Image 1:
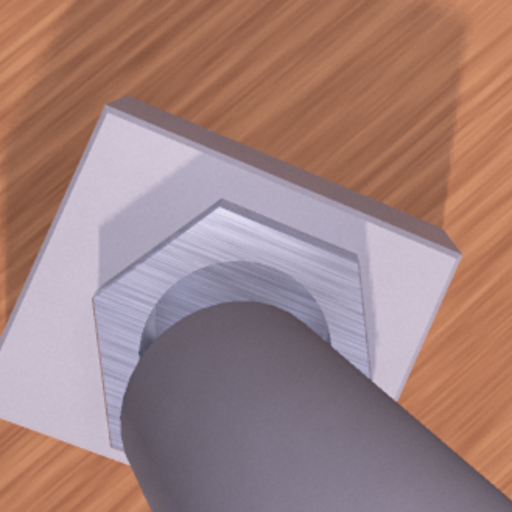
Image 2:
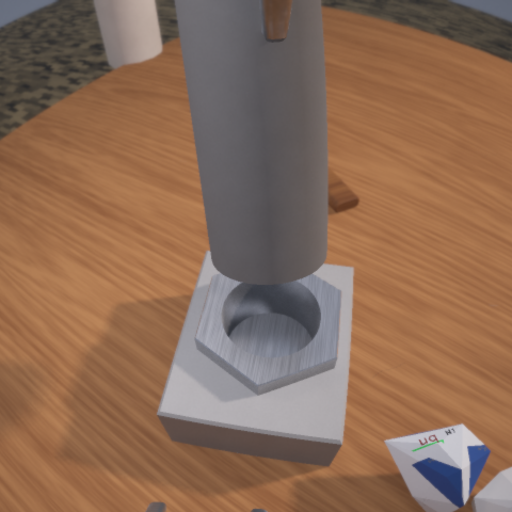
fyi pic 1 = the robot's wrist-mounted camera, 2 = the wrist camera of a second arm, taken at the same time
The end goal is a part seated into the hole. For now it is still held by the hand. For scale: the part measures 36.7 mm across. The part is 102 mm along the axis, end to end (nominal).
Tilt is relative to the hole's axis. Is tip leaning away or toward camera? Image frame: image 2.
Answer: toward
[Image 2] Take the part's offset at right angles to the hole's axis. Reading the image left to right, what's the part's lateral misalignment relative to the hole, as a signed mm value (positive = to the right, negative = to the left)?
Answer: -1.1 mm
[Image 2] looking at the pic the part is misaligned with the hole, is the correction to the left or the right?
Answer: to the right
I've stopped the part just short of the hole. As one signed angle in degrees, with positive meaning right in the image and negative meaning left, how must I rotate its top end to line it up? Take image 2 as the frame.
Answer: 3°
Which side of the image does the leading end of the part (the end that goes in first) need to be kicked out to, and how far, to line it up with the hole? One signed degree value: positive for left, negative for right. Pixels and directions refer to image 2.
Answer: 3°
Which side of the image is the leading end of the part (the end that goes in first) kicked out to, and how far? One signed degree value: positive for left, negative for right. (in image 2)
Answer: -3°
